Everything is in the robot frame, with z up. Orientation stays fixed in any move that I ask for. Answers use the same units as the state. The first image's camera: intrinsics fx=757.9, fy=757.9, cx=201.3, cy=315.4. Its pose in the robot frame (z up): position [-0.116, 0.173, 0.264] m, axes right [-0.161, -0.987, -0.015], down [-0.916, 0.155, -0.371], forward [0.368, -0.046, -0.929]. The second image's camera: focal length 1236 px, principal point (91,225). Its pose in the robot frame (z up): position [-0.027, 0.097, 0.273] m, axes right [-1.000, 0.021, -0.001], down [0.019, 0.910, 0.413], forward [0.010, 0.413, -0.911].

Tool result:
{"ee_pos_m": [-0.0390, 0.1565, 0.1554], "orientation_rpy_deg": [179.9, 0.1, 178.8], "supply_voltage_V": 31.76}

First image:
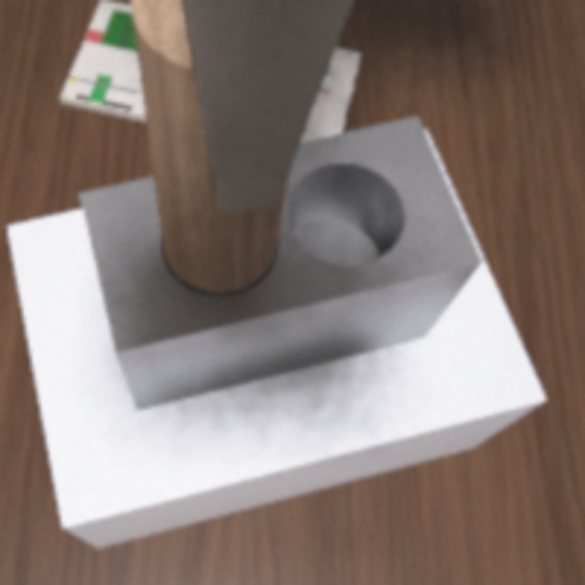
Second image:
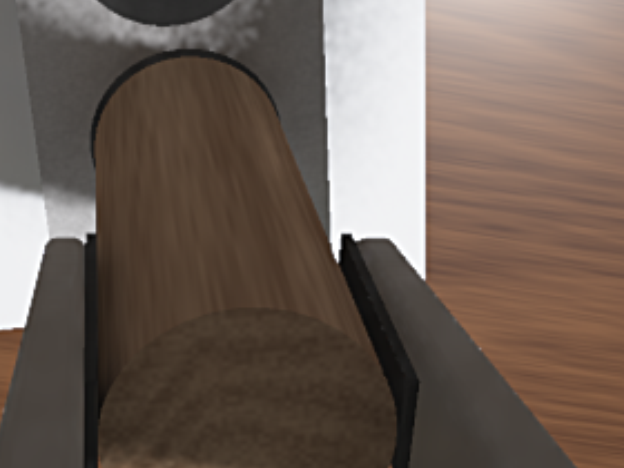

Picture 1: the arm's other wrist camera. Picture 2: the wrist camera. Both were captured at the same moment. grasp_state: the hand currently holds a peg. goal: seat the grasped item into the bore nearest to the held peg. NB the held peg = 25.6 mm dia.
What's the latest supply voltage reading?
31.76 V

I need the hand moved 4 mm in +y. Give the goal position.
[-0.0390, 0.1605, 0.1554]

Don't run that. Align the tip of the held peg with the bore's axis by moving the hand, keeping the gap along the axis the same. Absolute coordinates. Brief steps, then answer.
Now at [-0.0390, 0.1565, 0.1554]
Move by [0.0002, 0.0000, 0.0000]
x: -0.0390 + 0.0002 = -0.0388
y: 0.1565 + 0.0000 = 0.1565
z: 0.1554 + 0.0000 = 0.1554
Final answer: [-0.0388, 0.1565, 0.1554]
